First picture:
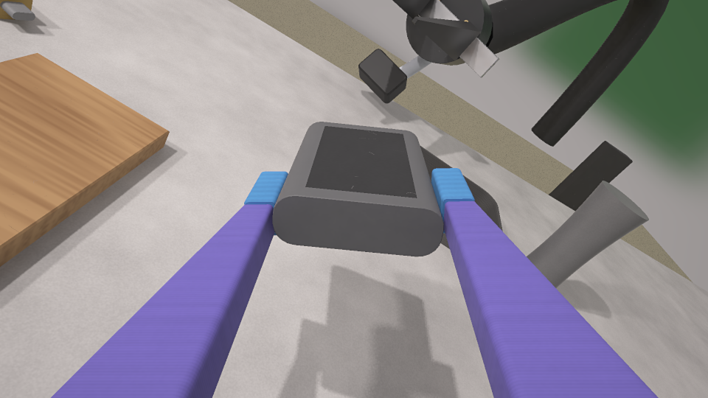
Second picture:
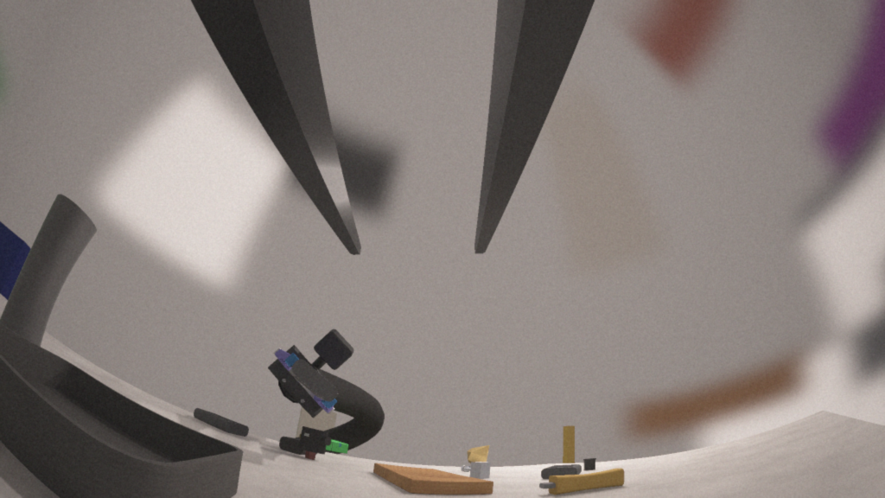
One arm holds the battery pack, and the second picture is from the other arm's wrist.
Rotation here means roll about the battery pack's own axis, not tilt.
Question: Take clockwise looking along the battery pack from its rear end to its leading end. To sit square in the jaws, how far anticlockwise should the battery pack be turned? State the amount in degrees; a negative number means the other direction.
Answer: +7.3

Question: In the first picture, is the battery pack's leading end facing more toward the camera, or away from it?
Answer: away

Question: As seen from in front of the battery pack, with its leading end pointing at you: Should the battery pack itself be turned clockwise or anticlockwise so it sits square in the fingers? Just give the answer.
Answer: clockwise

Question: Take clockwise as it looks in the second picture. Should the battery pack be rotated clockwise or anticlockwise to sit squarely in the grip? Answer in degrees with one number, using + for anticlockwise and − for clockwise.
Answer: -7.3
